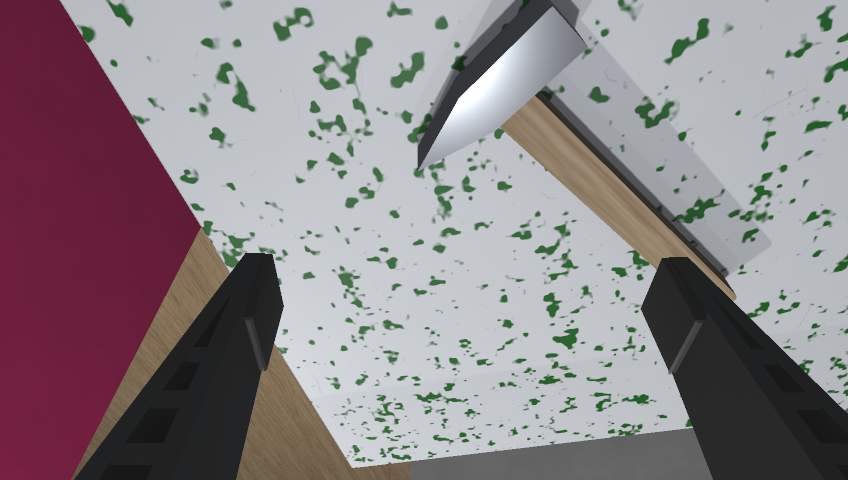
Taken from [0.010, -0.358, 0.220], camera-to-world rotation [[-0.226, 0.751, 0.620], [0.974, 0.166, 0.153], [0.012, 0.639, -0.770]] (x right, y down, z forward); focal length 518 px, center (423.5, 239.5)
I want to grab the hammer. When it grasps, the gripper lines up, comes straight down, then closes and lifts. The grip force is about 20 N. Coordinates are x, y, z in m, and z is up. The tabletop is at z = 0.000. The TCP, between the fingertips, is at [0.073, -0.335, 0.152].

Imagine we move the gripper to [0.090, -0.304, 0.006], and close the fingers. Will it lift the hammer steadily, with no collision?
Yes

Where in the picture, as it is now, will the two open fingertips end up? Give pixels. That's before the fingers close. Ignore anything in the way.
[420, 80] and [578, 82]

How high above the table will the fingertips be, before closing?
0.006 m

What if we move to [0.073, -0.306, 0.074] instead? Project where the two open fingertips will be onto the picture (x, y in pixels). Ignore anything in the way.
[428, 116] and [648, 119]

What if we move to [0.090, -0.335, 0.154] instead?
[273, 344] and [611, 346]

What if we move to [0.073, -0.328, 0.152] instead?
[318, 286] and [684, 289]
